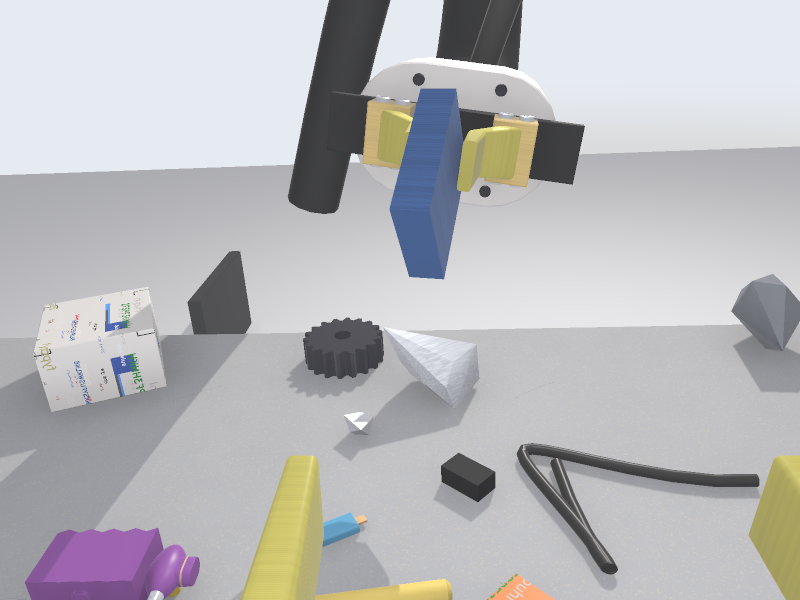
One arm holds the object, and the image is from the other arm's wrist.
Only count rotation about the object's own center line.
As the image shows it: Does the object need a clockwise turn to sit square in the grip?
Yes
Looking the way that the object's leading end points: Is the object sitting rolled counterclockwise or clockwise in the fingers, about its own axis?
Clockwise
